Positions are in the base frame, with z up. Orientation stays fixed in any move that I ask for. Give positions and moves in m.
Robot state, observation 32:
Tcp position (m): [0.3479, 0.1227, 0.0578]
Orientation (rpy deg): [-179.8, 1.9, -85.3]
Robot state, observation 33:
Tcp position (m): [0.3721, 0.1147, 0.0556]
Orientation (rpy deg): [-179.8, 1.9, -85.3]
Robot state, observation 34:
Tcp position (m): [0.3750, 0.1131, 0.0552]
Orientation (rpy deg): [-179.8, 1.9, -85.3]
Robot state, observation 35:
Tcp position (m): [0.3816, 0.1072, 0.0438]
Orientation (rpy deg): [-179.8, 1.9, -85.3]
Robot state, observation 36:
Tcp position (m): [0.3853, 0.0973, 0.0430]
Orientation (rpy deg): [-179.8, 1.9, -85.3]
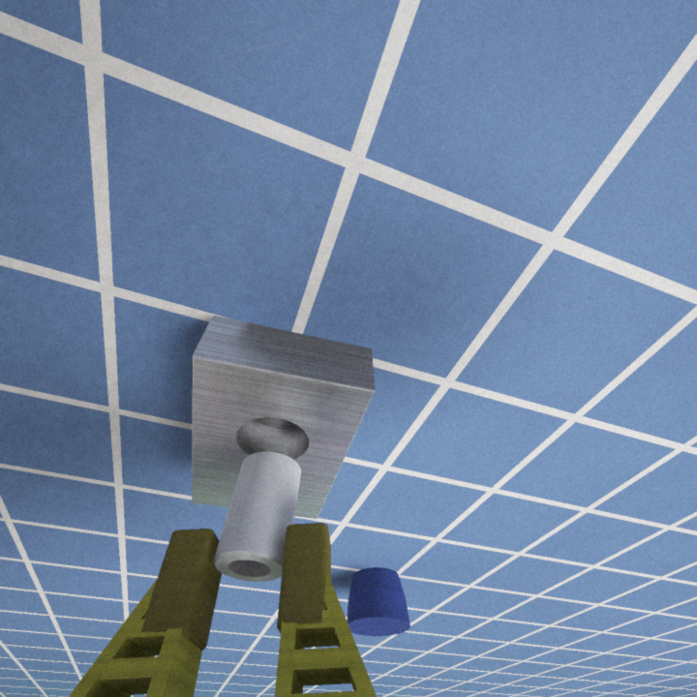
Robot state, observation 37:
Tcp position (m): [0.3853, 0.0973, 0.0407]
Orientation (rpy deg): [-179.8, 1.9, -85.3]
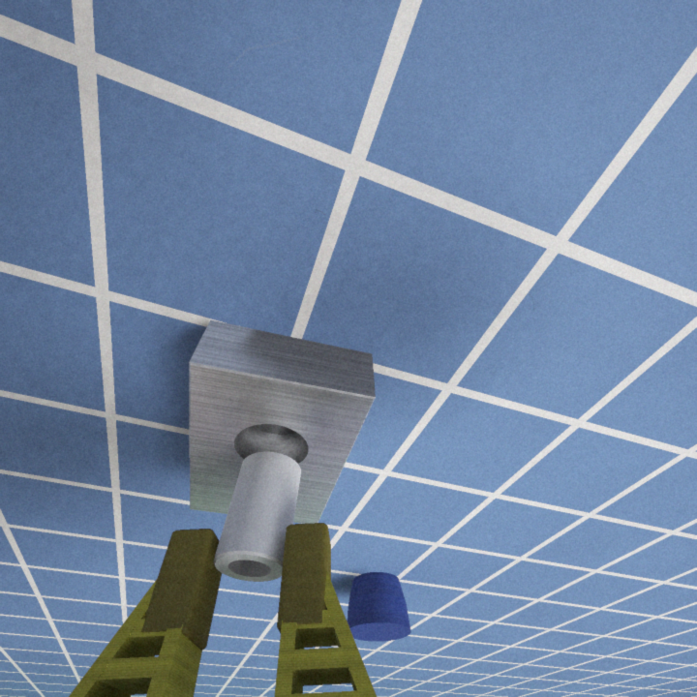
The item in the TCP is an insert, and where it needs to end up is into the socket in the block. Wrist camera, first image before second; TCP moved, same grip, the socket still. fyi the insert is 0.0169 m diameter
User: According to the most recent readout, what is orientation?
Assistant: [-179.8, 1.9, -85.3]
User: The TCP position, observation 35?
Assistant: [0.3816, 0.1072, 0.0438]
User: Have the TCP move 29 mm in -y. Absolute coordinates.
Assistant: [0.3853, 0.0683, 0.0407]
